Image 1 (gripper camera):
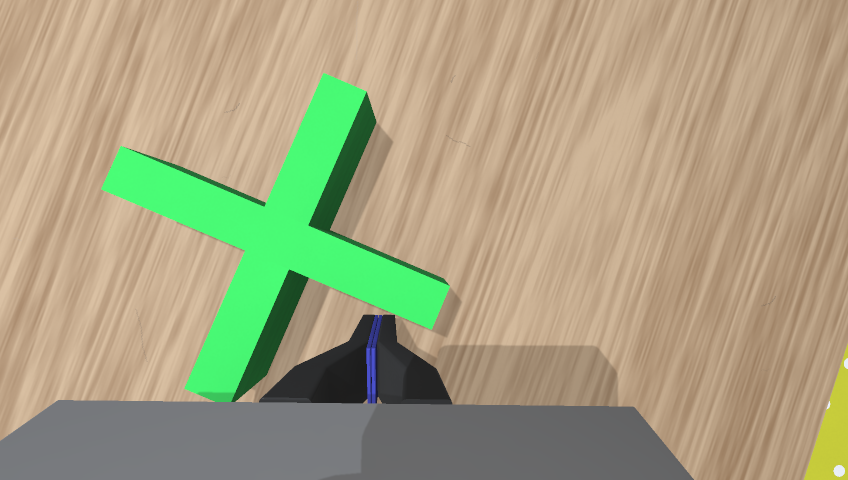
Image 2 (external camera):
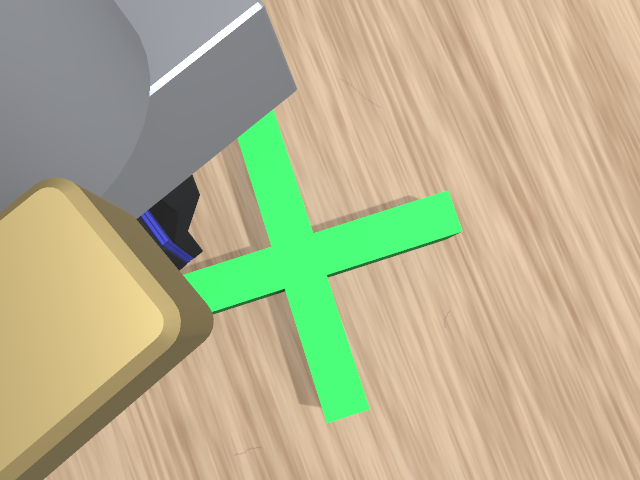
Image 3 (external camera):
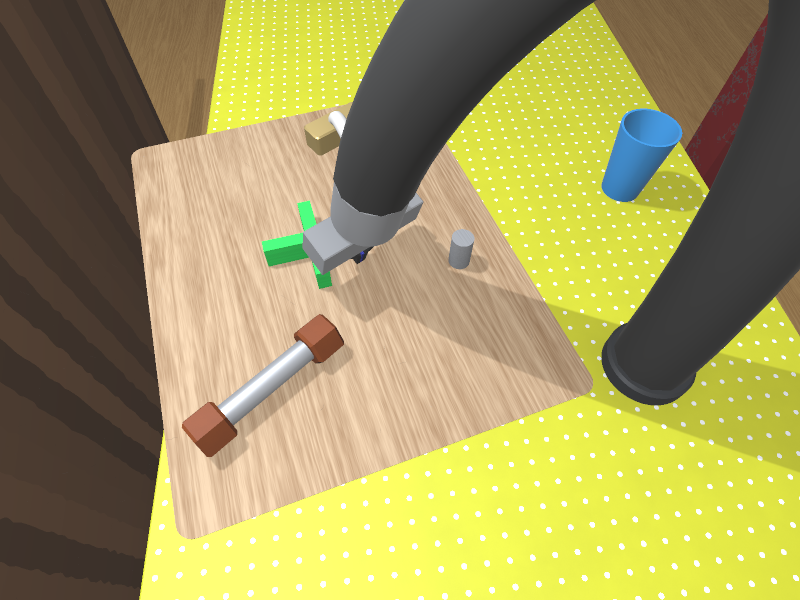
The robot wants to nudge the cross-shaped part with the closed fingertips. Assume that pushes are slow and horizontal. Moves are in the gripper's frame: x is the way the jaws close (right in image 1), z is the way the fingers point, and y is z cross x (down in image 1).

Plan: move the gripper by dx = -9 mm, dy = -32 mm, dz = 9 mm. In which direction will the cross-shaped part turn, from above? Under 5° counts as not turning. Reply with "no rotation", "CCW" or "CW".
CCW

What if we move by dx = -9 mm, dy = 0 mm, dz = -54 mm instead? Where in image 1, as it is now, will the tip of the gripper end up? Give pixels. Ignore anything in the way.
(319, 458)
